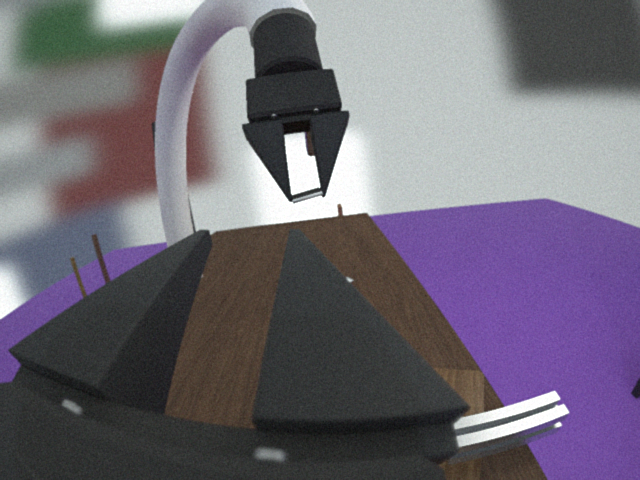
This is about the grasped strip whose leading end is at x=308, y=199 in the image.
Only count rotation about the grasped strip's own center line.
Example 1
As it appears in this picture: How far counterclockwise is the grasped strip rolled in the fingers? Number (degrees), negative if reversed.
8.7
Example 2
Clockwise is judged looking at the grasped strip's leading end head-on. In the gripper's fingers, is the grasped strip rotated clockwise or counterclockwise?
counterclockwise
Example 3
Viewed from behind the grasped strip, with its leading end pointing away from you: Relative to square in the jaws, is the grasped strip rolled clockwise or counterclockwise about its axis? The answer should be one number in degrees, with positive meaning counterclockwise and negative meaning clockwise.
-8.7
